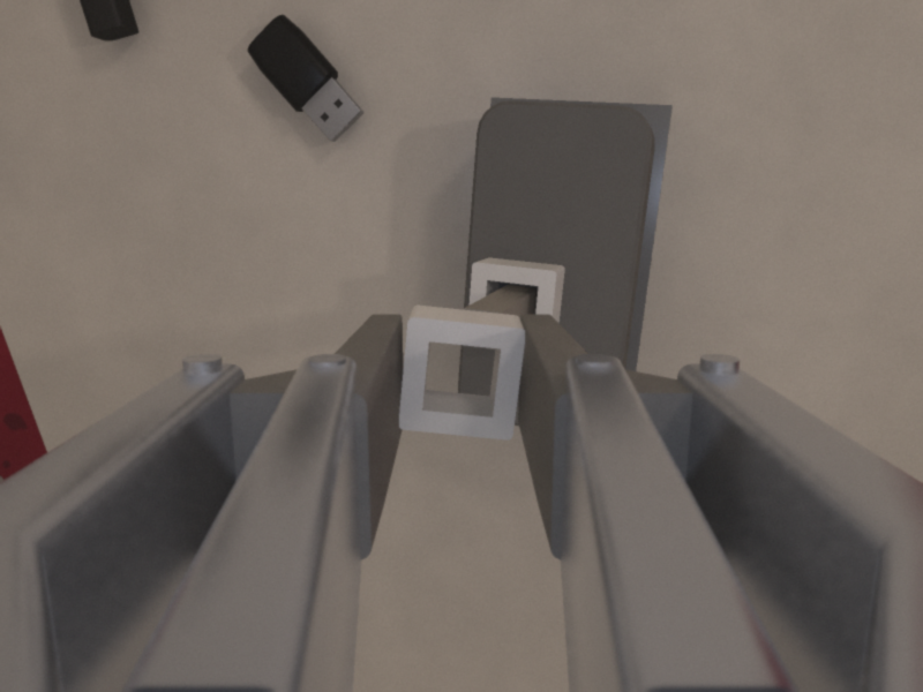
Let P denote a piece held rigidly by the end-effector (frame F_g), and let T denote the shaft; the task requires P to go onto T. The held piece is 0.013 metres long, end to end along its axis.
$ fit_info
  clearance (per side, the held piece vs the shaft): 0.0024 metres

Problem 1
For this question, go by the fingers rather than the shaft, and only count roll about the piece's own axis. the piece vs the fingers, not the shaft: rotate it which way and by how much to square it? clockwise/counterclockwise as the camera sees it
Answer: counterclockwise, 6.0°
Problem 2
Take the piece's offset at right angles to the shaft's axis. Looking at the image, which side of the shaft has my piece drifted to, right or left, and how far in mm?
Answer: Left, 1.0 mm
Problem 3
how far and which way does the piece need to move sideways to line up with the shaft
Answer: 1.0 mm right
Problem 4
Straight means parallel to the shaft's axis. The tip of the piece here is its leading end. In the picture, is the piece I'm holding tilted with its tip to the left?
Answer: Yes
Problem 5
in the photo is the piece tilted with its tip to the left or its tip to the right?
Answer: left
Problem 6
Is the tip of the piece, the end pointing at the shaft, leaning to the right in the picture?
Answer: No
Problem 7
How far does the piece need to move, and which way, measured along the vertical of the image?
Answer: 4.6 mm toward the top
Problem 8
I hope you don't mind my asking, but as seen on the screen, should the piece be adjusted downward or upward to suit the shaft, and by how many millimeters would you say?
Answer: Upward, 4.6 mm
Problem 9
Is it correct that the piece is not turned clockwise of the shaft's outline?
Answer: No
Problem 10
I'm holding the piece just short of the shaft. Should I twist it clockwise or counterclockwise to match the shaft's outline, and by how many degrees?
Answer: Counterclockwise, 1.8 degrees.
